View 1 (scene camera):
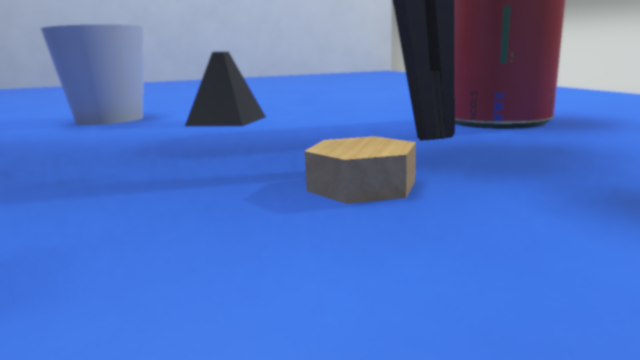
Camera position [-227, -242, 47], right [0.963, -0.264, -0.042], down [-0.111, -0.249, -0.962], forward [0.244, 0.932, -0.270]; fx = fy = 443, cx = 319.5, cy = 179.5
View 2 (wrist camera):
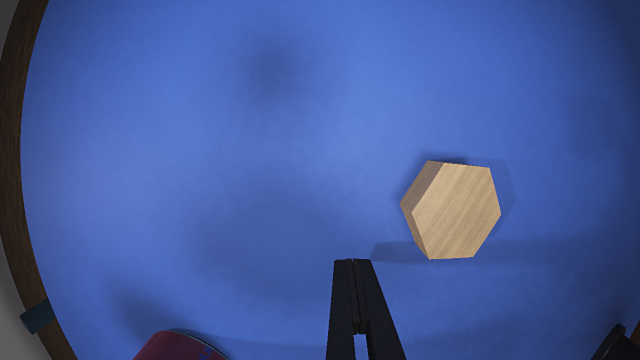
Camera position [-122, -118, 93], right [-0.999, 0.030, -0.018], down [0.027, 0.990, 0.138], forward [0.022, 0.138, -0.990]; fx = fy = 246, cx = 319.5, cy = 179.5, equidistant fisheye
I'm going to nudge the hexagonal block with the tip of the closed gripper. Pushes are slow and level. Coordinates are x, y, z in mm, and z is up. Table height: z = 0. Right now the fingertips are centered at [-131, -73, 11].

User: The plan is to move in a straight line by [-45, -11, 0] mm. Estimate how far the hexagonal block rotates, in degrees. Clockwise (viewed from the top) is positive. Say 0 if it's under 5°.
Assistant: -40

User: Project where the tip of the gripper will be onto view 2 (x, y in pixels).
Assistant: [461, 231]

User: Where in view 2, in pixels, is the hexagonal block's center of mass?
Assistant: [452, 209]

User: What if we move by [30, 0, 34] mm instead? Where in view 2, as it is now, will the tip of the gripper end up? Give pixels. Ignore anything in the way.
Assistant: [246, 324]

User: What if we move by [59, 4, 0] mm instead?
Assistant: [207, 271]
